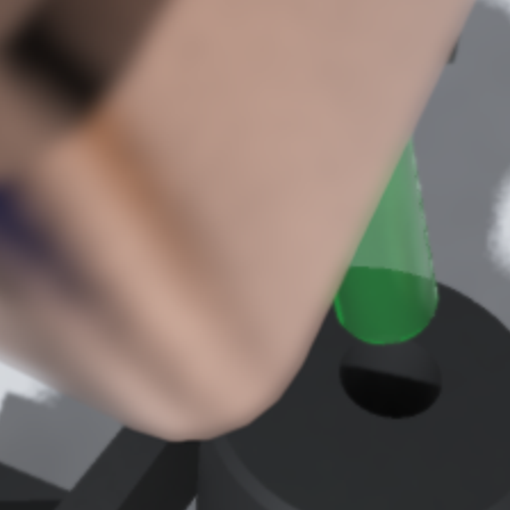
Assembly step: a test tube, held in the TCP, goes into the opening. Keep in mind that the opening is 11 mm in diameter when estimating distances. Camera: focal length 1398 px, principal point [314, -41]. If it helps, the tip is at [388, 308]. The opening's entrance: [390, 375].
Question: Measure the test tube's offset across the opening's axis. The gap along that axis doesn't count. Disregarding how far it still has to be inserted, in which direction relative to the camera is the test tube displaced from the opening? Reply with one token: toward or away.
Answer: toward

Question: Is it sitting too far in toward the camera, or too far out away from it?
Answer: Too far in toward the camera

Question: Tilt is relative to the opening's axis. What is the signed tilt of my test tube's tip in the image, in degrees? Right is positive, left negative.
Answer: 14°

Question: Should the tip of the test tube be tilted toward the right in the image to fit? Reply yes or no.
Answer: no
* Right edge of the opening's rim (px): [441, 386]
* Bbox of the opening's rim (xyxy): [339, 335, 442, 418]
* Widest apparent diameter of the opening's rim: 104 px
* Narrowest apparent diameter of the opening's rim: 81 px
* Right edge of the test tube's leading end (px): [433, 309]
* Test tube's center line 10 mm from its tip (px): [373, 235]
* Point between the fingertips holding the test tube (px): [324, 40]
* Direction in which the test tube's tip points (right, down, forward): [0.16, 0.83, 0.53]

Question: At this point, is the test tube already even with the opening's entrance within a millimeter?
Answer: No
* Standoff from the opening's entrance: 12.5 mm
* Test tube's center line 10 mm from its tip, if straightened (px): [400, 235]
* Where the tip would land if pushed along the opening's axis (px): [374, 391]
